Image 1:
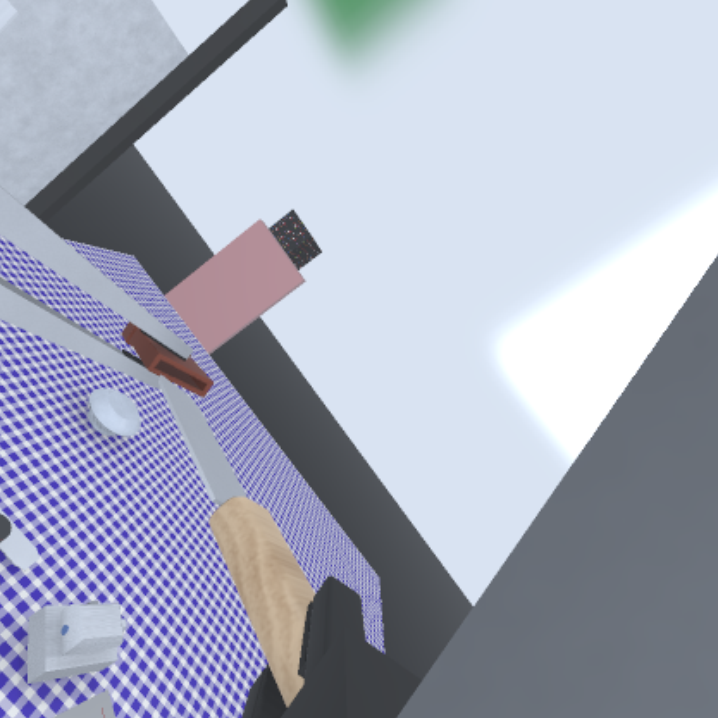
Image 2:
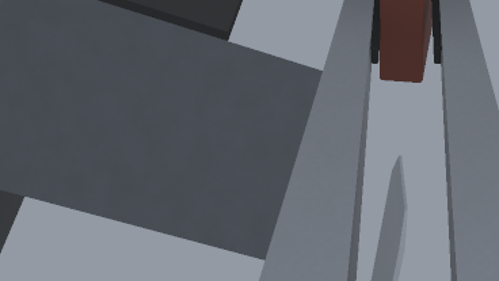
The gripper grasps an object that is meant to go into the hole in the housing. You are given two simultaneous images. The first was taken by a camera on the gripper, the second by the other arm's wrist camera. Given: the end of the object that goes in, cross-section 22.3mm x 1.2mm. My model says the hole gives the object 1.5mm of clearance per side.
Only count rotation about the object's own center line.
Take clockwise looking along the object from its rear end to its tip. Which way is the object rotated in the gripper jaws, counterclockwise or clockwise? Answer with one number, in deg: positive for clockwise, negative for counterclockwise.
12

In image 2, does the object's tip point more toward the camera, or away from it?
Toward

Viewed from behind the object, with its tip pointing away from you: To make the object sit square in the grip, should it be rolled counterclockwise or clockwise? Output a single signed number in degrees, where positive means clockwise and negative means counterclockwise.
-12

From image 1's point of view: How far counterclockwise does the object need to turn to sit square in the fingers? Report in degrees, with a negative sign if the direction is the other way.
12
